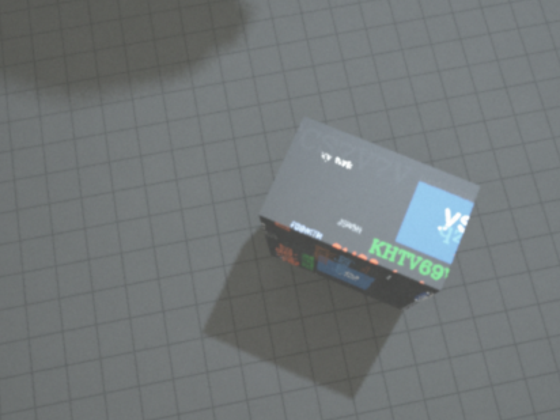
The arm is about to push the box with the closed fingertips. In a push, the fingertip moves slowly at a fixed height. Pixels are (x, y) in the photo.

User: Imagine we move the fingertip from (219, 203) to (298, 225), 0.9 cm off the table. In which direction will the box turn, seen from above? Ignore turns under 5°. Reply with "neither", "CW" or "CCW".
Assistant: neither

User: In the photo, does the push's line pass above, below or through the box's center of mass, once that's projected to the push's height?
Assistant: Through it

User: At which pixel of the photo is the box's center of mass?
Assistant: (359, 225)

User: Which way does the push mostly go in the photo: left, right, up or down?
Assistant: right
